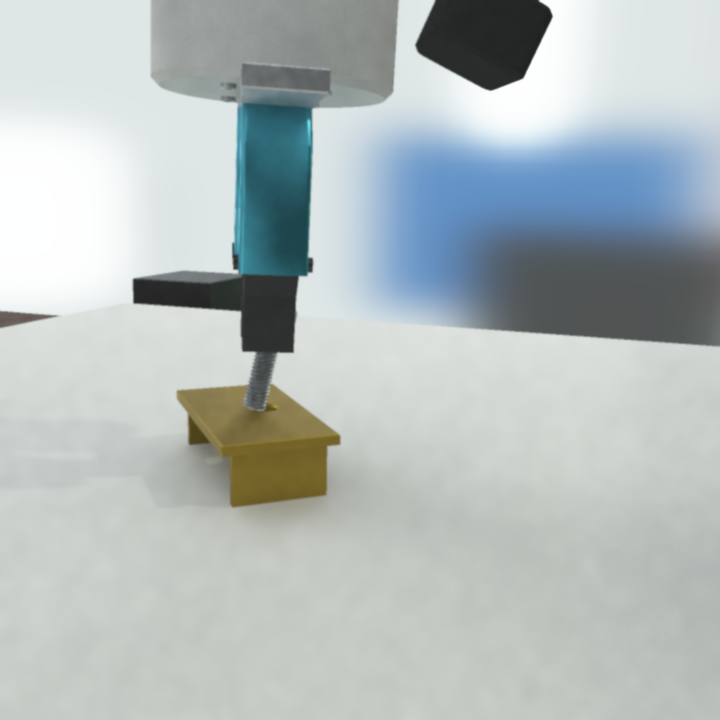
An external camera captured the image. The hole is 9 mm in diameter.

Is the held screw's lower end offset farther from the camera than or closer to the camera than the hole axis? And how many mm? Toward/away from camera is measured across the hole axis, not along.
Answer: Closer, 3 mm

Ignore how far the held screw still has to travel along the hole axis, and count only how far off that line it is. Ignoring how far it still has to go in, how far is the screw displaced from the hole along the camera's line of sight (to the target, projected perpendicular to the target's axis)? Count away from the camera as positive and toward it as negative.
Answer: -3 mm
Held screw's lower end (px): x=253, y=407
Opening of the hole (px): x=264, y=407
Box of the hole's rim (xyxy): [251, 404, 277, 410]
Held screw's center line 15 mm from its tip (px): x=263, y=365
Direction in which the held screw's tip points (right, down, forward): [-0.24, 0.95, 0.18]

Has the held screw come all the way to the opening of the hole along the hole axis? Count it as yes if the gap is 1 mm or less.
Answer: Yes
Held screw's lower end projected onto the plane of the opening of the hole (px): x=253, y=410
